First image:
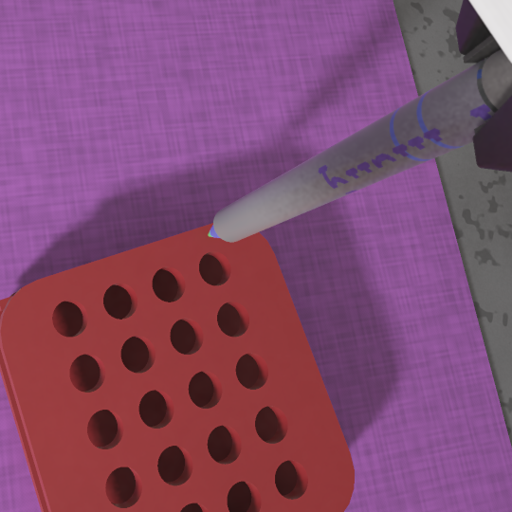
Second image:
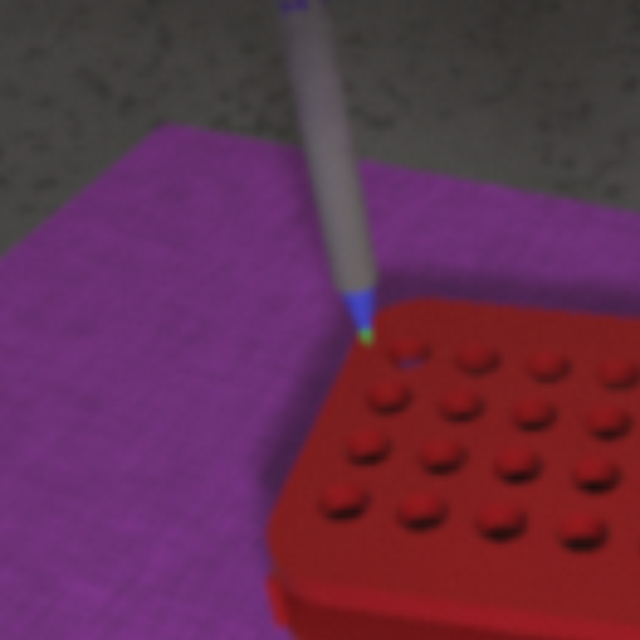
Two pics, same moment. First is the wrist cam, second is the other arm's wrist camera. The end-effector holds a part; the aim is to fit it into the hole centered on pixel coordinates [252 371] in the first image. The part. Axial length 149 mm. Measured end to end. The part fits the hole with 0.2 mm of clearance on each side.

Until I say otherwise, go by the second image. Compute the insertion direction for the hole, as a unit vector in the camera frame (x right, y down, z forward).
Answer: [0.03, 0.75, 0.66]

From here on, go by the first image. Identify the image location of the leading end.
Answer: (209, 234)

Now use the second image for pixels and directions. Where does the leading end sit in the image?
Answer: (368, 341)

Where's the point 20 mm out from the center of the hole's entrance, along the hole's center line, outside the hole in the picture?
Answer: (546, 296)

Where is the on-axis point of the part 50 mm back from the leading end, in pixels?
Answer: (332, 161)

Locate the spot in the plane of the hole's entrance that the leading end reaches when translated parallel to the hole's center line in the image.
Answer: (368, 342)

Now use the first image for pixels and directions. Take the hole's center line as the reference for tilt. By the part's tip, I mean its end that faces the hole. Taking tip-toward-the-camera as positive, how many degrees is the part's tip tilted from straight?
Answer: -3.5 degrees

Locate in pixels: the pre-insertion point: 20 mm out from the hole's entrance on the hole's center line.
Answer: (283, 372)

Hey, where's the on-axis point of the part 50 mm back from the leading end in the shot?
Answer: (272, 203)

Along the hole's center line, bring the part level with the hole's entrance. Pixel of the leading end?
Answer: (209, 234)

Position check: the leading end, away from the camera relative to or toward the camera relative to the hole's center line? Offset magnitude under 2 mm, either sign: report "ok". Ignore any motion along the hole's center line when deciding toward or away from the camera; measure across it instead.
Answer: Toward

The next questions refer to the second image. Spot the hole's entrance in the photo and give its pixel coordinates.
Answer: (547, 367)

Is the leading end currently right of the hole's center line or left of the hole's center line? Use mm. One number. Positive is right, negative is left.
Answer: -40
